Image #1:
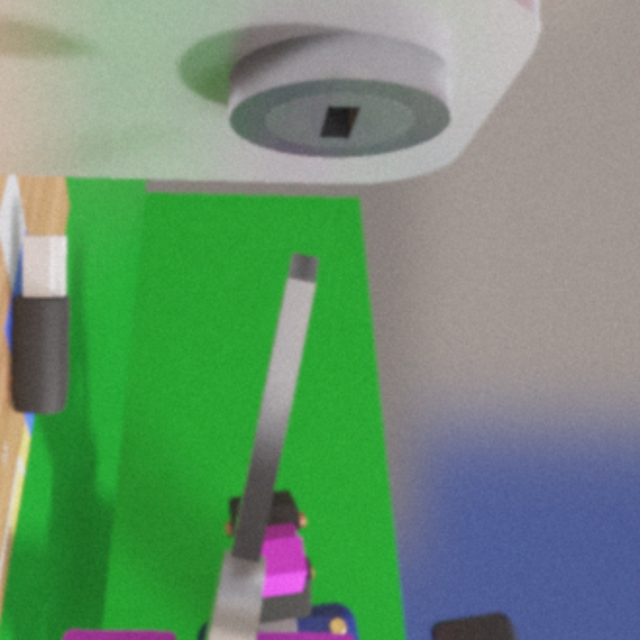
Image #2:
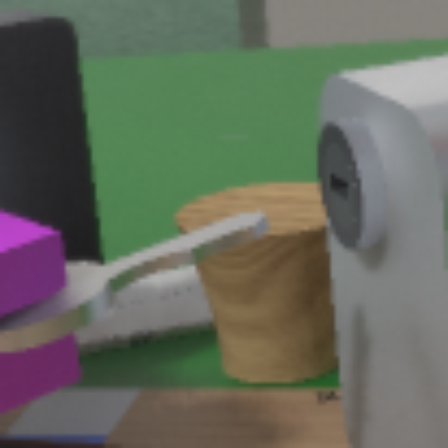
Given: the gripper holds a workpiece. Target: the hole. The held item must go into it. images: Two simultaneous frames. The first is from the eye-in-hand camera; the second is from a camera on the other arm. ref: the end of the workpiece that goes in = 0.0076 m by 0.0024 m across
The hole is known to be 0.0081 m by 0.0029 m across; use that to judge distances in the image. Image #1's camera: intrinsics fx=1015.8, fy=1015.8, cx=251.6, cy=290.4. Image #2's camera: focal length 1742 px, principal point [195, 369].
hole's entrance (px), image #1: [339, 122]
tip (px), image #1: [304, 258]
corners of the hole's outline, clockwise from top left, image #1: [328, 105], [360, 106], [349, 137], [319, 137]
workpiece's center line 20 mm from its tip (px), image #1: [260, 478]
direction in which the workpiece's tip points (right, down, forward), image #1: [0.20, -0.96, 0.21]
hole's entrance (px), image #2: [339, 186]
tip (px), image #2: [265, 220]
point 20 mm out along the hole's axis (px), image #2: [218, 208]
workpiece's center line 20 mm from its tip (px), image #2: [146, 265]
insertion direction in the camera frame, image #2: [0.96, -0.19, 0.22]
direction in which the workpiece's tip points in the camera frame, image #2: [0.92, -0.36, 0.14]
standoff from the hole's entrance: 12.8 mm
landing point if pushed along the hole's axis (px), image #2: [342, 206]
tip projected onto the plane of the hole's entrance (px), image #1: [305, 123]
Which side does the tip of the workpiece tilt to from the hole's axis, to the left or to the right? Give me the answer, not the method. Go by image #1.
right
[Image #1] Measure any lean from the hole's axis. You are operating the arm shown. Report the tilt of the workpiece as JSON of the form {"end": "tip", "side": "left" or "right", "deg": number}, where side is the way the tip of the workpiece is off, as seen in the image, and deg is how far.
{"end": "tip", "side": "right", "deg": 10.7}
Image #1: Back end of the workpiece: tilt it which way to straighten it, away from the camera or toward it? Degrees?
Away from the camera, 1.8°
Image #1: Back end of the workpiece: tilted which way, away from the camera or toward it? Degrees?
Toward the camera, 1.8°
